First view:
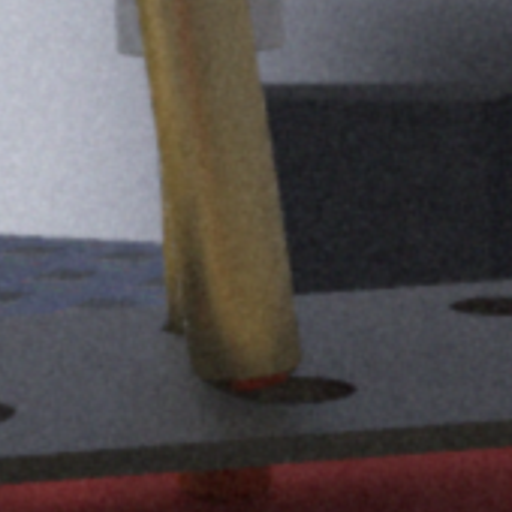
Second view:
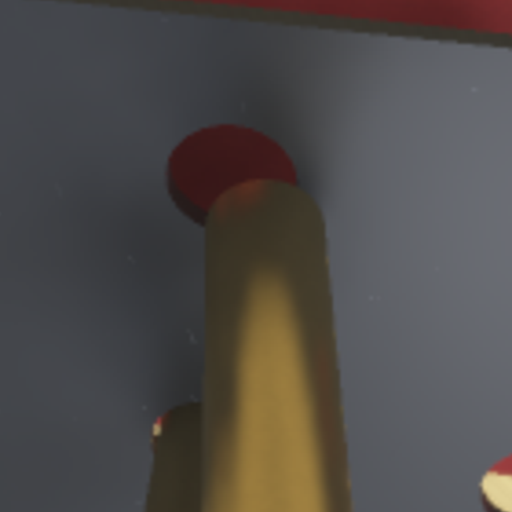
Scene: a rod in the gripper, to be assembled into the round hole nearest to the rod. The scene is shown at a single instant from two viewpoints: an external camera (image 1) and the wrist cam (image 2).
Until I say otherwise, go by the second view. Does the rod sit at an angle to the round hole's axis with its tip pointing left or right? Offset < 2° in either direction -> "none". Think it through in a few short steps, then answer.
Tip at (264, 218)
30 mm back along its center line: (273, 418)
If it were straight, that would be at (241, 414)
The difference has a component of 31.9 px right
At about 10.98 px/mm, that's 31.9 / 10.98 = 2.9 mm
Its tail end leans asin(2.9 / 30) = 6° that way, so its tip points left
=> left

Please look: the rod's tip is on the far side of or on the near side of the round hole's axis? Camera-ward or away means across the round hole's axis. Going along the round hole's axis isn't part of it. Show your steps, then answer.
The second view: tip at (264, 218), round hole at (230, 180)
The first view: tip at (249, 379), round hole at (292, 389)
Let g be the gap along the axis, d the offset away from the second view's camera, and s the offset to the right in the second view
s ≈ 4.2 mm
In the second view it looks 3.4 mm out along the axis: 0.58 g + 0.81 d - 0.02 s = 3.4
In the first view it looks 1.2 mm out along the axis: 0.97 g + 0.22 d - 0.05 s = 1.2
Solving: g = 0.6 mm, d = 3.9 mm
=> far side

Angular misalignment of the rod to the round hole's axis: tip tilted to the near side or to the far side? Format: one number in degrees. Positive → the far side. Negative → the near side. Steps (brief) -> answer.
If it were straight, the rod would be seen about 37° from end-on
It's seen about 37° from end-on
Its tail end leans 37 - 37 = 0°
=> 0
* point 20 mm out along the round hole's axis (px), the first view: (283, 215)
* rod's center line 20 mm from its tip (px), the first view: (223, 210)
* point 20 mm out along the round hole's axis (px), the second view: (212, 299)
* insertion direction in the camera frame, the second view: [0.17, -0.44, 0.88]
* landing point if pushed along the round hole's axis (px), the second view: (265, 215)
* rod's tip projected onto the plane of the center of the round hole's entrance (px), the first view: (249, 384)

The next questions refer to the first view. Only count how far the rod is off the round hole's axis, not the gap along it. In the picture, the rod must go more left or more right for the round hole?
More right

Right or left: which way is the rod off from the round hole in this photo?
It's off to the left.
